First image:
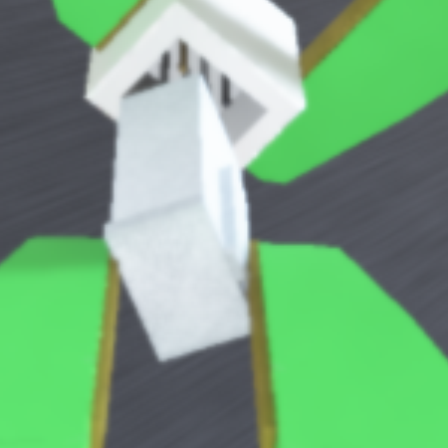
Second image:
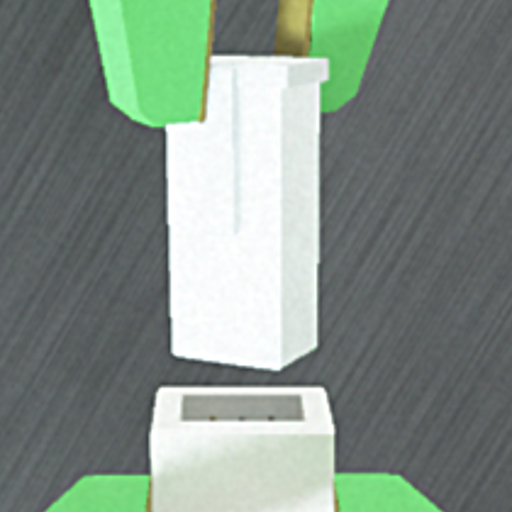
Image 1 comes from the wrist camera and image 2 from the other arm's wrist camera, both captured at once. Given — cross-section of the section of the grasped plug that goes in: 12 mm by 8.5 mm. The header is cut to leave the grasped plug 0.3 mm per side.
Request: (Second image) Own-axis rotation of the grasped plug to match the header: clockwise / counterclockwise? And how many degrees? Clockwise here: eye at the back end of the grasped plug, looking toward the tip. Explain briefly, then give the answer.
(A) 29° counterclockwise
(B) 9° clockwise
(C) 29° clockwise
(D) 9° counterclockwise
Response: Across its tip, its midline runs from [194, 345] to [298, 359]
Matched to the header, that would run from [186, 353] to [304, 351]
So it's rolled about 29° clockwise
=> A
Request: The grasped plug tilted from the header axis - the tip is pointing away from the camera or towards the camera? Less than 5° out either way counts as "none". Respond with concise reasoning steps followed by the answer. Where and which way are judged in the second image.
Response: Tip at [245, 352]
20 mm back along its center line: [243, 154]
If it were straight, that would be at [245, 153]
The difference has a component of 0.1 px towards the camera
At about 1.36 px/mm, that's 0.1 / 1.36 = 0.1 mm
Its back end leans asin(0.1 / 20) = 0° that way
=> none
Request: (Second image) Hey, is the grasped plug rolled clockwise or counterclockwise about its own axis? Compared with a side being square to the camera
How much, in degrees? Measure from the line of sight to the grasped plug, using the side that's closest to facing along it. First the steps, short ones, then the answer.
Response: Across its tip, its midline runs from [194, 345] to [298, 359]
Square to the camera, that would run from [186, 352] to [304, 351]
So it's rolled about 28° clockwise
=> 28° clockwise
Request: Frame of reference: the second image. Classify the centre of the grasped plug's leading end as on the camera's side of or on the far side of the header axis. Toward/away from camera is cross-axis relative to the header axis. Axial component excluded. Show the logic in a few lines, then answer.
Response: The second image: tip at [245, 352], header at [242, 407]
The first image: tip at [180, 135], header at [195, 103]
Let g be the gap along the axis, d the offset away from the second image's camera, and s the offset to the right in the second image
s ≈ 0.4 mm
In the second image it looks 5.6 mm out along the axis: 0.95 g + 0.31 d = 5.6
In the first image it looks -1.5 mm across the axis (right is positive): -0.67 d - 0.74 s = -1.5
Solving: g = 5.3 mm, d = 1.8 mm
=> far side
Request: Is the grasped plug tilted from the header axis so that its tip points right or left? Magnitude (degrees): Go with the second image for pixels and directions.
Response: 1° right
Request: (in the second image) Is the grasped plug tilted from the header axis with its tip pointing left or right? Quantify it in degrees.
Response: 1° right
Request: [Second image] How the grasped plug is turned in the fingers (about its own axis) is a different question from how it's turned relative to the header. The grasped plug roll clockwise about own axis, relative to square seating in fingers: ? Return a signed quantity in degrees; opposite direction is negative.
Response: -22
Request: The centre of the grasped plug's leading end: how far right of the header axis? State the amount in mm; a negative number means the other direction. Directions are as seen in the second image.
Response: 0.4
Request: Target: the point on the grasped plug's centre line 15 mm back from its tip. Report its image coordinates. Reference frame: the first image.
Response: [181, 206]
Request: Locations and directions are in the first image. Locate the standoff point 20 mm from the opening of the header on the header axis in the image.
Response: [195, 194]
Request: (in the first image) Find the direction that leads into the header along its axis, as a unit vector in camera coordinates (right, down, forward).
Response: [0.02, -0.45, 0.89]
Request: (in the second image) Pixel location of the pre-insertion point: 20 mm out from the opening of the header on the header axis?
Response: [242, 211]
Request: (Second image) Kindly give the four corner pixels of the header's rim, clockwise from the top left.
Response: [181, 394], [301, 393], [306, 421], [178, 421]
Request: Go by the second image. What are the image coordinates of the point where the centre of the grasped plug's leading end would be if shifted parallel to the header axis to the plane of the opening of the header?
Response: [245, 401]
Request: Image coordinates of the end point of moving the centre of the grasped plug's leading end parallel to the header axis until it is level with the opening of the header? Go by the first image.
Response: [181, 113]
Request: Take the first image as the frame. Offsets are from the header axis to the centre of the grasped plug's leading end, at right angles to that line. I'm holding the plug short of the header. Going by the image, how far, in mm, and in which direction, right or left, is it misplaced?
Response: 1.5 mm, left
